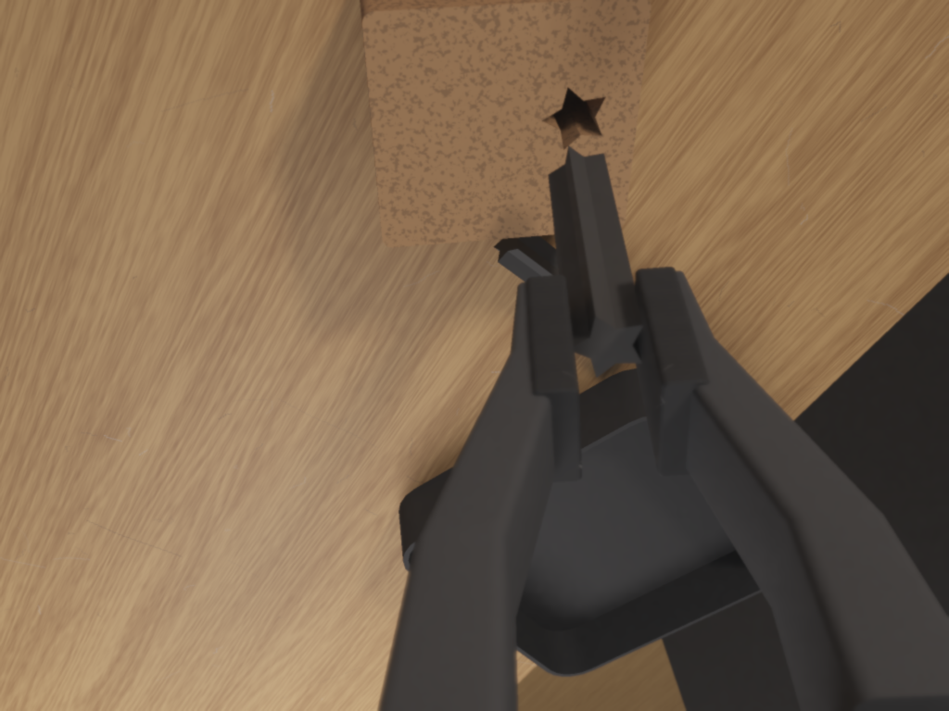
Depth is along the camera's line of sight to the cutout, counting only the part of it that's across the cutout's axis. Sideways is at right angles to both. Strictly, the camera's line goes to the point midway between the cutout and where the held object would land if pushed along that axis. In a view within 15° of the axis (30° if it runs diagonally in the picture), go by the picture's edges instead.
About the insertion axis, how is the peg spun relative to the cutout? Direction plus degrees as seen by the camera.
CCW 5°
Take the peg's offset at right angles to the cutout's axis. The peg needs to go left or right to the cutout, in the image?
Right
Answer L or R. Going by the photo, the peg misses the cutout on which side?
L
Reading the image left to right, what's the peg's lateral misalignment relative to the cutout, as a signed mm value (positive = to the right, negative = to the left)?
-6.2 mm
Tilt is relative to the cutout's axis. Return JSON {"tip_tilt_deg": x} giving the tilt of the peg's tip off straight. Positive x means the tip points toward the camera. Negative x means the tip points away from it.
{"tip_tilt_deg": -5}
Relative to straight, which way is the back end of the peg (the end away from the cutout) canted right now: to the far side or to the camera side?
Camera side
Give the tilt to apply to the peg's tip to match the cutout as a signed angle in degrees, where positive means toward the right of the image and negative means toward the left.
-7°
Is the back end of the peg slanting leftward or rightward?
It slants leftward.
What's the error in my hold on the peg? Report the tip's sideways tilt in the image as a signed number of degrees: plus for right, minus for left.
7°
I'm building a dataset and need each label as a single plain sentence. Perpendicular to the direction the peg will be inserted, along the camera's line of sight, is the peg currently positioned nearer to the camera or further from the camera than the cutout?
It is positioned further from the camera.
